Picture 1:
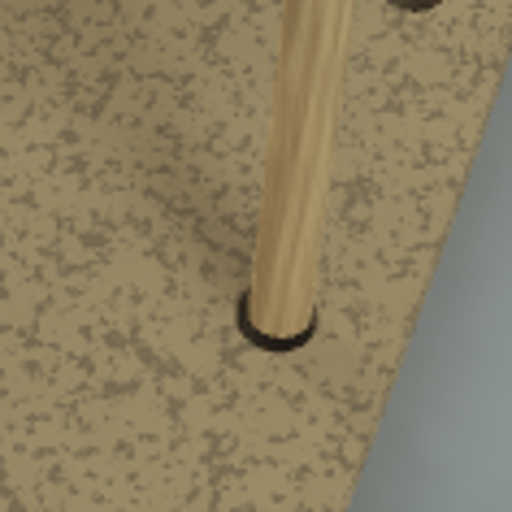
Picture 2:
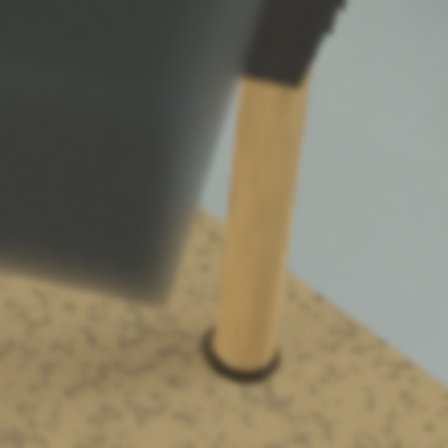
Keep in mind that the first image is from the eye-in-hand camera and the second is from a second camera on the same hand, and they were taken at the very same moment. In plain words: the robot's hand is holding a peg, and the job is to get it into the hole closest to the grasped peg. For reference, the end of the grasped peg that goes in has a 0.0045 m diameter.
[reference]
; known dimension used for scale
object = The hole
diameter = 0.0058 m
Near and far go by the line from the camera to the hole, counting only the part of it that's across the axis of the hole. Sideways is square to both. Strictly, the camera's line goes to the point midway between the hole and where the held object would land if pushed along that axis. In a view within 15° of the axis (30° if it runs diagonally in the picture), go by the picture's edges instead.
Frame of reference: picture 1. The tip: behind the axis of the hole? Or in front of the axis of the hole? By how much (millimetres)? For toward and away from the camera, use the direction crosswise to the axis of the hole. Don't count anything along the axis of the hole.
in front, 0.1 mm
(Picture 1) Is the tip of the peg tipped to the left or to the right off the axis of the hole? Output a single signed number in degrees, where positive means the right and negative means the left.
3.2
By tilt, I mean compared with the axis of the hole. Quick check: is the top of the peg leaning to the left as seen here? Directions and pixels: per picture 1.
Yes.
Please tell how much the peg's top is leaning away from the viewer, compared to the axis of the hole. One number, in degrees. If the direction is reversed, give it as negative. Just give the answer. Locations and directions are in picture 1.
9.1
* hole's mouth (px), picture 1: (276, 315)
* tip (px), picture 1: (279, 313)
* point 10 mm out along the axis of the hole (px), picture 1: (292, 241)
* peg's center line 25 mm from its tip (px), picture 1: (312, 57)
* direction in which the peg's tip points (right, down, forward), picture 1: [-0.02, 0.78, 0.63]
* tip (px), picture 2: (244, 345)
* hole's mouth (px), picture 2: (240, 350)
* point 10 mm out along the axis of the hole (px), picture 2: (275, 263)
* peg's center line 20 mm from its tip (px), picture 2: (267, 149)
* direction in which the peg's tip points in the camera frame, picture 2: [-0.02, 0.78, 0.63]
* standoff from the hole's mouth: 0.5 mm
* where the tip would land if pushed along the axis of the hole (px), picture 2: (242, 349)
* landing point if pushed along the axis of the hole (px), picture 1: (278, 317)
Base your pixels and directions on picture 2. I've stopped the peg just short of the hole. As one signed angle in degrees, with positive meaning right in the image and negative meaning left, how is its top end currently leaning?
-9.6°
